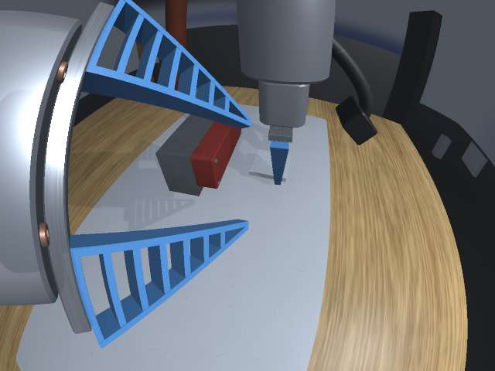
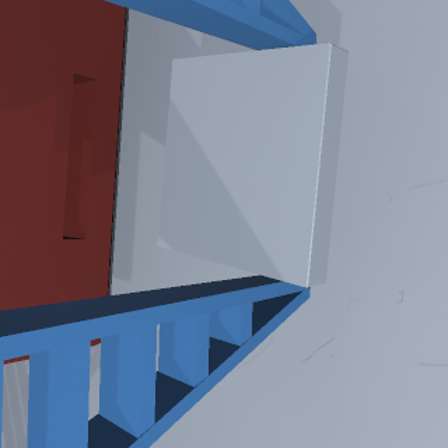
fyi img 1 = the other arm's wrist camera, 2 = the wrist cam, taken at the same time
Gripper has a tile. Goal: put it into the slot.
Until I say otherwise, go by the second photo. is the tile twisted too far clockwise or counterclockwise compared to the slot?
counterclockwise

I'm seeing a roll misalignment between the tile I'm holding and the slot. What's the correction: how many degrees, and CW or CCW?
2° CW

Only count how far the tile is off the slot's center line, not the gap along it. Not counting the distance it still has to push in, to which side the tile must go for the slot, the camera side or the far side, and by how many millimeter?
To the camera side, 5.3 mm.

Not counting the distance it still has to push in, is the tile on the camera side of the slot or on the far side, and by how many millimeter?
On the far side, 5.3 mm.

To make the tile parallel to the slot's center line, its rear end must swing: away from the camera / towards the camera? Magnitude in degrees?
1 deg away

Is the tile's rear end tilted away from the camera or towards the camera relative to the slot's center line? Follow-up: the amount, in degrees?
1 deg towards

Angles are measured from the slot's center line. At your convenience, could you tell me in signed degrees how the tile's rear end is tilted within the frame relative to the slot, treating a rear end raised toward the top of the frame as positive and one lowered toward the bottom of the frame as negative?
-5°

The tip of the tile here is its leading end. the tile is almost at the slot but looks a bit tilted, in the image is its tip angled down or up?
its tip is angled up.
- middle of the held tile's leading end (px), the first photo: [253, 161]
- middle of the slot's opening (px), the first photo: [228, 154]
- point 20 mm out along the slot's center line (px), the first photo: [244, 156]
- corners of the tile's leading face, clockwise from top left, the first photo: [258, 149], [257, 152], [249, 174], [249, 171]
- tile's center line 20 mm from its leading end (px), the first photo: [270, 164]
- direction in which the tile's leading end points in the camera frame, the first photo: [-0.96, -0.21, 0.19]
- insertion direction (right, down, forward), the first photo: [-0.98, -0.15, 0.13]
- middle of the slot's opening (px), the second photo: [80, 157]
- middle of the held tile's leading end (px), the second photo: [175, 154]
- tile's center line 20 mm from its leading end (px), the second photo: [237, 160]
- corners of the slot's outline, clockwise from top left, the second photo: [73, 73], [97, 79], [86, 239], [62, 239]
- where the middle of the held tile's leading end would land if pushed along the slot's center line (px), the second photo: [100, 158]
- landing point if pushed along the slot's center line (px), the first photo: [229, 157]

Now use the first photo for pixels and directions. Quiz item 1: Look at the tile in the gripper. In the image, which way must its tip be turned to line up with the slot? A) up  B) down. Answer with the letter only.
B

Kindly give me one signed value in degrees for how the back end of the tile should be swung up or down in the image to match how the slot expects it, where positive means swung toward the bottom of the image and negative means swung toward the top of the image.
-3°
